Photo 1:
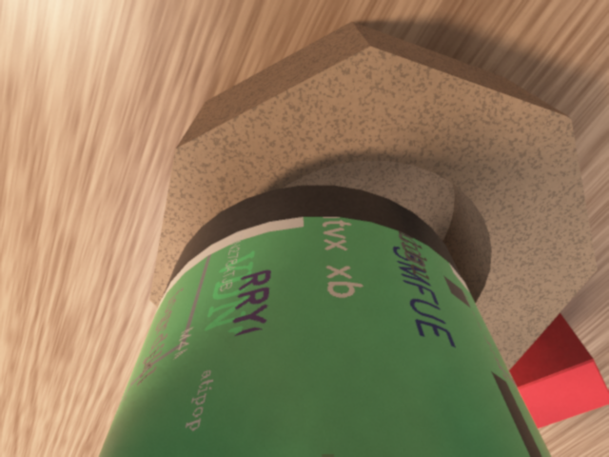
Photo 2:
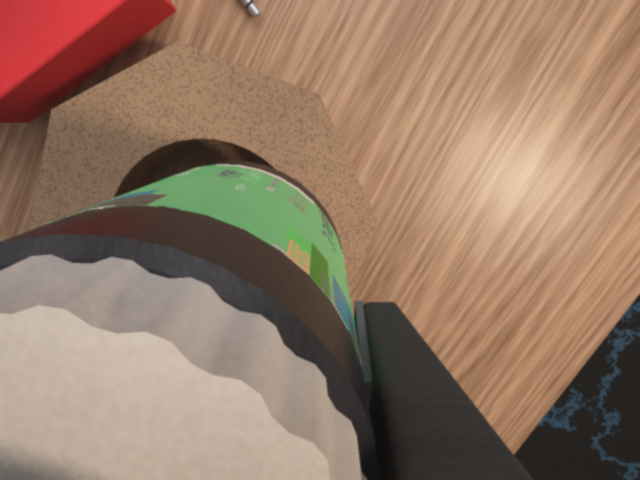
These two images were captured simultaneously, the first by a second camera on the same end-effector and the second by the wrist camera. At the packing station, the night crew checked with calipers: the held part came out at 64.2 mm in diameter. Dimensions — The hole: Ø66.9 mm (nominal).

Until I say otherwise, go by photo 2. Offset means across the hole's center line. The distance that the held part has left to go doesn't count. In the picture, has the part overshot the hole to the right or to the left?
It has overshot to the right.
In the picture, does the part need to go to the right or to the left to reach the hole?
It needs to go to the left.
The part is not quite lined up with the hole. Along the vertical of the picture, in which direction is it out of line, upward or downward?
Downward
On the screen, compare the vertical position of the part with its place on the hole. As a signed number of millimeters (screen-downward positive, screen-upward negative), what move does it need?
-4.3 mm
